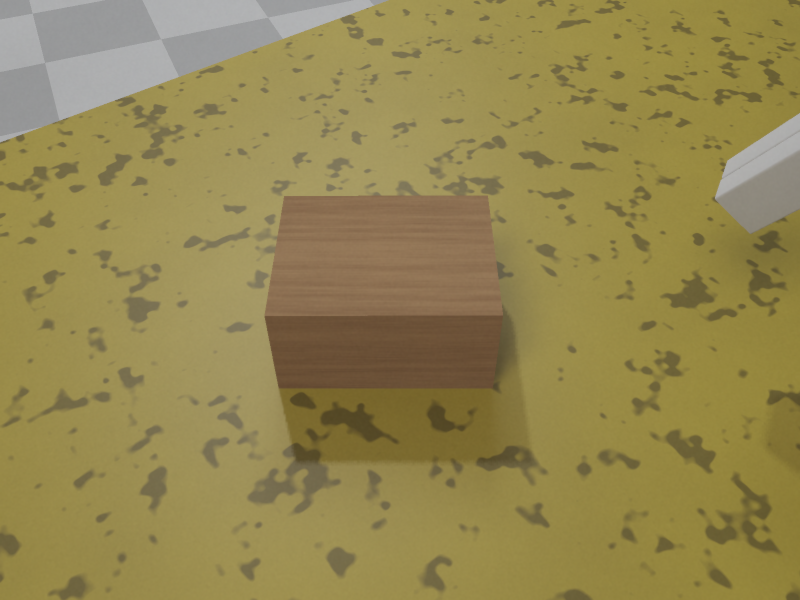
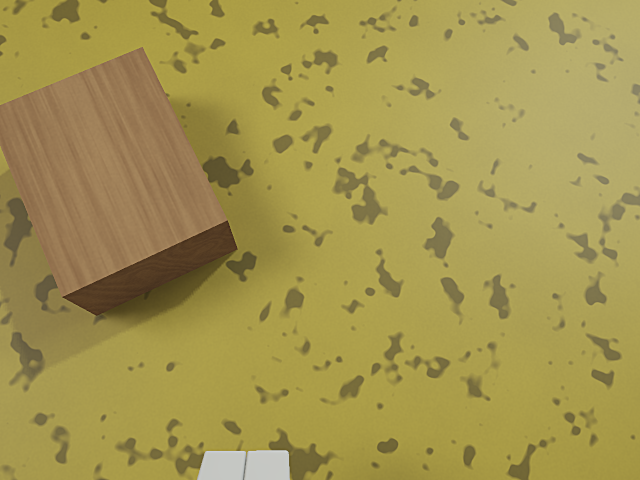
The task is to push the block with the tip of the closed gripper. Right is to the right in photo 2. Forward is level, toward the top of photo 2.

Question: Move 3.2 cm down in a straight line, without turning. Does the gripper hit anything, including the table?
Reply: No
